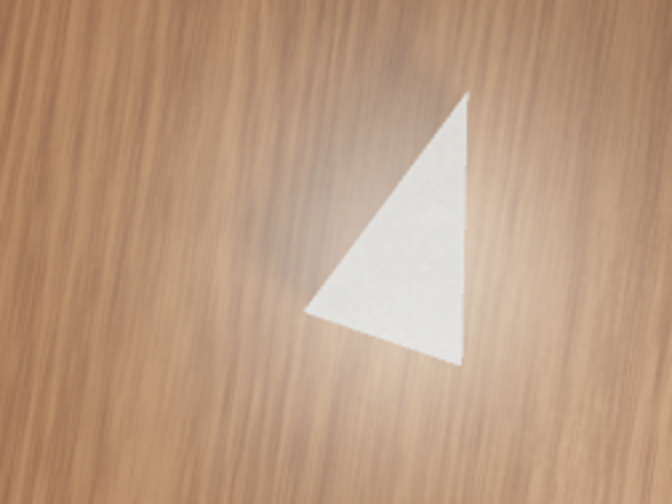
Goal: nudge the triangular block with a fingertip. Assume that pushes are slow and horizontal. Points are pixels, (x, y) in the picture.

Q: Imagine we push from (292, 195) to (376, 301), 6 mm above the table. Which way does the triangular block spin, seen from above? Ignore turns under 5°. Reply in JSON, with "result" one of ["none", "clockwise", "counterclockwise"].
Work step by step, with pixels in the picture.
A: In the picture, it goes mostly down.
The center of mass is at (410, 257).
The push's line passes left of the center of mass.
Pushing down, left of the center of mass, turns it counterclockwise.
Answer: {"result": "counterclockwise"}
